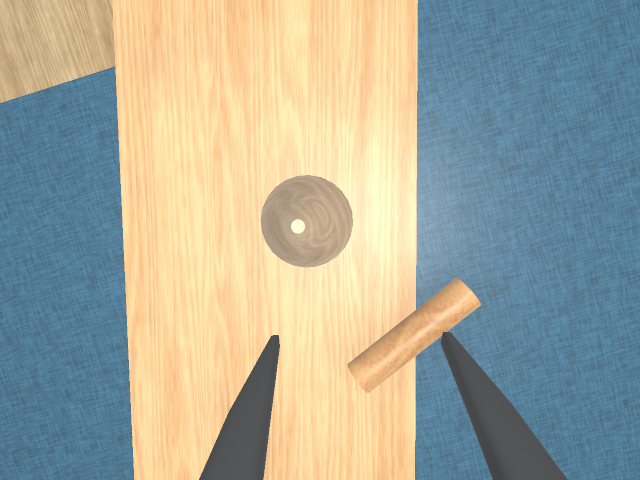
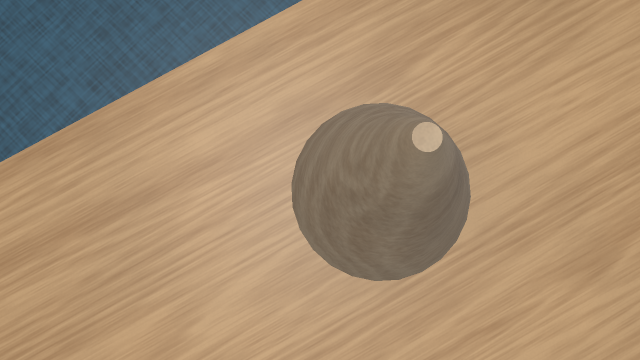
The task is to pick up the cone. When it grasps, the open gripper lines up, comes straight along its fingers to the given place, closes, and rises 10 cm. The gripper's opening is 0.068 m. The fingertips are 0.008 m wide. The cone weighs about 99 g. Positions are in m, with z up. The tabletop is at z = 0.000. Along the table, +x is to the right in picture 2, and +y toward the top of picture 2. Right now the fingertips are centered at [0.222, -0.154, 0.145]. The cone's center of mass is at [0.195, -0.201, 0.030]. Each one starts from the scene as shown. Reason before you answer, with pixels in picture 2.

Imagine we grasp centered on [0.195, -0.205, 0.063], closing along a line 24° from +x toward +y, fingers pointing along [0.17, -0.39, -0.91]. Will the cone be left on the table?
Open fingertips: [299, 227] and [504, 136]
Their height above the table: 0.063 m
Way in: clear.
The fingers overlap it by 0.036 m from their tips.
Width at the pads: 0.034 m
Once gripped, the pads press on it about 20° from head-on.
Weight: about 99 g
Center of mass: [389, 180]
The pads can hold that.
Answer: No

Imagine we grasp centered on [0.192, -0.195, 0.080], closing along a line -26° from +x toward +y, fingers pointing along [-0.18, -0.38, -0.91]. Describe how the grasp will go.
Open fingertips: [287, 85] and [511, 190]
Their height above the table: 0.080 m
Way in: clear.
The fingers overlap it by 0.016 m from their tips.
Width at the pads: 0.023 m
Once gripped, the pads press on it about 20° from head-on.
Weight: about 99 g
Center of mass: [389, 180]
The pads can hold that.
Answer: It's held firmly, and lifts cleanly.

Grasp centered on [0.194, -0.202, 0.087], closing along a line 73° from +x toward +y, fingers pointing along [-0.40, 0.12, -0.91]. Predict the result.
Open fingertips: [374, 280] and [444, 37]
Their height above the table: 0.087 m
Way in: clear.
The fingers overlap it by 0.019 m from their tips.
Width at the pads: 0.020 m
Once gripped, the pads press on it about 20° from head-on.
Weight: about 99 g
Center of mass: [389, 180]
The pads can hold that.
Answer: It's held firmly, and lifts cleanly.

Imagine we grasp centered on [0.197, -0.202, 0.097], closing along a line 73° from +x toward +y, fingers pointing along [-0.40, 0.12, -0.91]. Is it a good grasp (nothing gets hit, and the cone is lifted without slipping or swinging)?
Open fingertips: [387, 281] and [461, 21]
Their height above the table: 0.097 m
Way in: clear.
The fingers overlap it by 0.012 m from their tips.
Width at the pads: 0.013 m
Once gripped, the pads press on it about 20° from head-on.
Weight: about 99 g
Center of mass: [389, 180]
The pads can hold that.
Answer: Yes

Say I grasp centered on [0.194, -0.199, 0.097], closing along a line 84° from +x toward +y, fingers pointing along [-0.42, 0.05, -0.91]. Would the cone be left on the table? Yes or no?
Open fingertips: [403, 278] and [427, 8]
Their height above the table: 0.097 m
Way in: clear.
The fingers overlap it by 0.013 m from their tips.
Width at the pads: 0.014 m
Once gripped, the pads press on it about 20° from head-on.
Weight: about 99 g
Center of mass: [389, 180]
The pads can hold that.
Answer: No

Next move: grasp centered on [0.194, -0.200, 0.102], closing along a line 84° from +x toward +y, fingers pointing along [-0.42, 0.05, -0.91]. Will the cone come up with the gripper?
Open fingertips: [403, 280] and [428, 2]
Their height above the table: 0.102 m
Way in: clear.
The fingers overlap it by 0.009 m from their tips.
Width at the pads: 0.011 m
Once gripped, the pads press on it about 20° from head-on.
Weight: about 99 g
Center of mass: [389, 180]
The pads can hold that.
Answer: Yes.
